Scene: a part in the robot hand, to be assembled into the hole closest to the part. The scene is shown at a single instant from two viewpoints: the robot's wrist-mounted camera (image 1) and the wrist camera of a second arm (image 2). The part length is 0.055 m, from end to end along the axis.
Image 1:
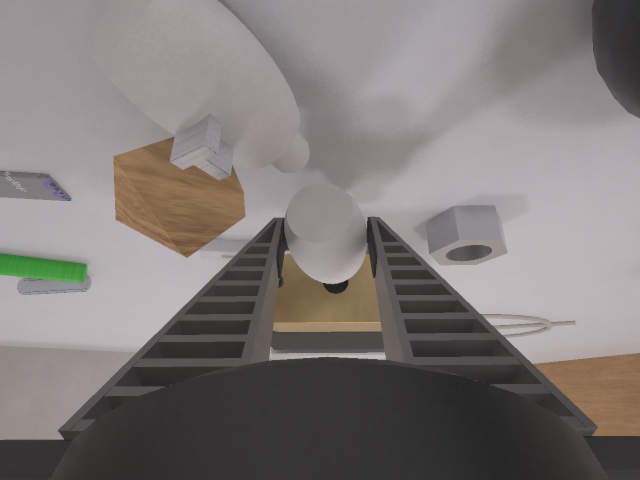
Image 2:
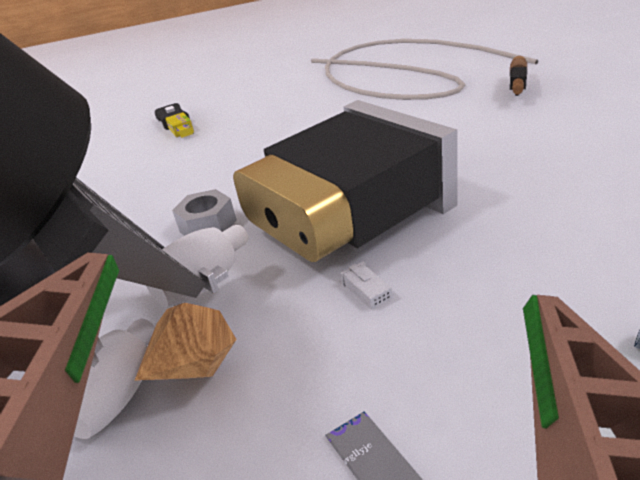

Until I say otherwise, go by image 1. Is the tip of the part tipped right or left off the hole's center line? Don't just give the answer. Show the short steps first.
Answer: Tip at [336, 268]
50 mm back along its center line: [321, 218]
If it were straight, that would be at [340, 217]
The difference has a component of 18.2 px left
At about 3.06 px/mm, that's 18.2 / 3.06 = 5.9 mm
Its tail end leans asin(5.9 / 50) = 7° that way, so its tip points right
Answer: right
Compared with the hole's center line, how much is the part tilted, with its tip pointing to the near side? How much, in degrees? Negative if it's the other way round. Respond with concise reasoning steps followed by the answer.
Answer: Tip at [336, 268]
50 mm back along its center line: [321, 218]
If it were straight, that would be at [340, 217]
The difference has a component of 1.6 px to the near side
At about 2.73 px/mm, that's 1.6 / 2.73 = 0.6 mm
Its tail end leans asin(0.6 / 50) = 1° that way, so its tip points to the far side
Answer: -1
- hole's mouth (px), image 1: [335, 281]
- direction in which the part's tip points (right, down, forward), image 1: [0.12, 0.40, 0.91]
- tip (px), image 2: [242, 232]
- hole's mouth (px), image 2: [271, 217]
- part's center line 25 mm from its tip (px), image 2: [204, 256]
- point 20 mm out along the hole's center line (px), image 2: [240, 234]
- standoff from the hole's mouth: 18.7 mm
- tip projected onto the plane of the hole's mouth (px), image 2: [271, 217]
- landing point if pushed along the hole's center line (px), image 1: [336, 281]
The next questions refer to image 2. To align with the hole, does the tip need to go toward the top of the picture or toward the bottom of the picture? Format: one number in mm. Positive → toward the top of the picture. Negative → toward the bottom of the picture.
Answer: -0.2
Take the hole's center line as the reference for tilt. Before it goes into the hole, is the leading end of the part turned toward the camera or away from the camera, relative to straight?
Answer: away
